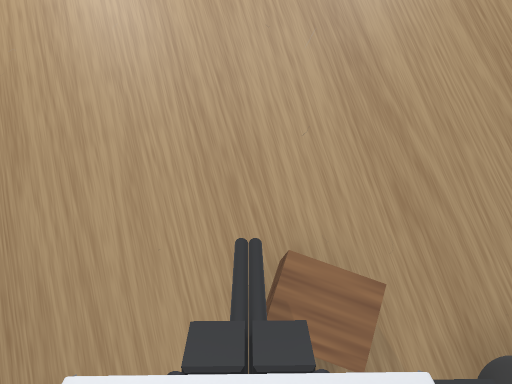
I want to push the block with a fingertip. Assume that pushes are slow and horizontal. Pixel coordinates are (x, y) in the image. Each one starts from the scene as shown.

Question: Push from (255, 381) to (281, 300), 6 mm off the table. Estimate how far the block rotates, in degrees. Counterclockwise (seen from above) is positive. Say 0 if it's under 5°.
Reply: -32

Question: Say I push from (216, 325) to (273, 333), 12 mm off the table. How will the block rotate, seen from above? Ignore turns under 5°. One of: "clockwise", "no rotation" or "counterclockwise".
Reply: counterclockwise

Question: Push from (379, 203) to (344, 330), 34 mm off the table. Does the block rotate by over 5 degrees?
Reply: Yes
